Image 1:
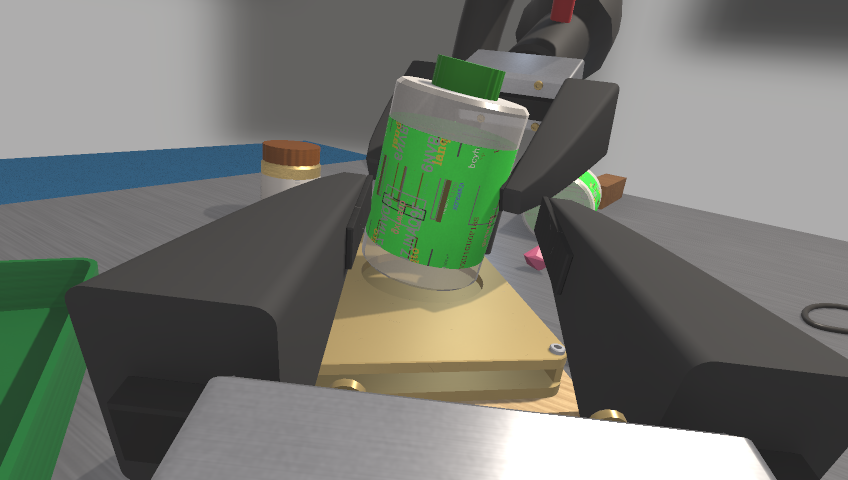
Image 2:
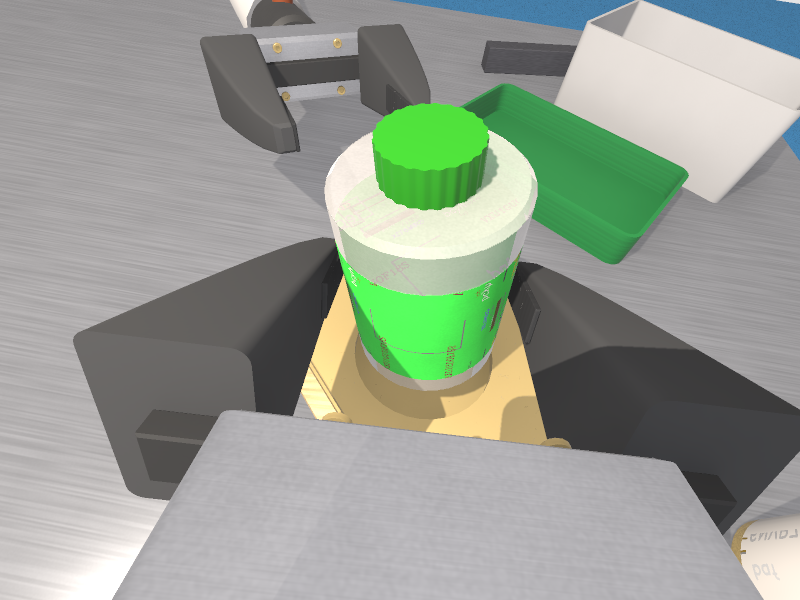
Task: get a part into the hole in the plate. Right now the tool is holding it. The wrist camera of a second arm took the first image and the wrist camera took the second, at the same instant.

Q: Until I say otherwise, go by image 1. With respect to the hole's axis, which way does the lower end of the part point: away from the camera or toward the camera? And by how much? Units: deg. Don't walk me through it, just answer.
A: away, 3°
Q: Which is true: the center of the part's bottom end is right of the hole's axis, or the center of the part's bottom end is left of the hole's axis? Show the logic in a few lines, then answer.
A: Lower end at (419, 262), hole at (422, 274)
Gap along the axis ≈ 8.6 mm
Pushed straight in, it lands at (417, 278)
Its miss has a component of 4.5 px left
Scale that way ≈ 1.97 px/mm
Offset = 4.5 / 1.97 = 2.3 mm
Answer: left
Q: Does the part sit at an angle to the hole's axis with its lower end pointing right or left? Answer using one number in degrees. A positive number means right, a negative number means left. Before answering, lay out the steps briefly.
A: Lower end at (419, 262)
50 mm back along its center line: (445, 165)
If it were straight, that would be at (432, 162)
The difference has a component of 12.9 px right
At about 2.18 px/mm, that's 12.9 / 2.18 = 5.9 mm
Its rear end leans asin(5.9 / 50) = 7° that way, so its lower end points left
Answer: -7
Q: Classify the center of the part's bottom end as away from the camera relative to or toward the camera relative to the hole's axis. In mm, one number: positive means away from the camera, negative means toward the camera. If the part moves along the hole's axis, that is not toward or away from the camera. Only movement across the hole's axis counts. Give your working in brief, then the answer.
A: Image 1: lower end at (419, 262), hole at (422, 274)
Image 2: lower end at (426, 330), hole at (424, 351)
Let g be the gap along the axis, d the offset away from image 1's camera, and s the offset to the right in image 1
s ≈ -2.3 mm
In image 1 it looks 5.8 mm out along the axis: 0.92 g + 0.39 d = 5.8
In image 2 it looks 9.3 mm out along the axis: 0.49 g - 0.71 d - 0.51 s = 9.3
Solving: g = 8.6 mm, d = -5.5 mm
Answer: -5.5
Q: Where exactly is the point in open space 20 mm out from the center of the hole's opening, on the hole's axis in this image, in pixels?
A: (427, 237)
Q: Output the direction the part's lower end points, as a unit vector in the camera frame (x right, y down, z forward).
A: [-0.23, 0.90, 0.38]
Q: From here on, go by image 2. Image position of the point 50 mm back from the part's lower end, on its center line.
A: (428, 254)
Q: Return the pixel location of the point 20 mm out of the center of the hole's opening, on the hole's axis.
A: (430, 328)
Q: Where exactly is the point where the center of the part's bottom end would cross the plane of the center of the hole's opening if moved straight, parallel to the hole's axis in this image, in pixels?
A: (424, 339)
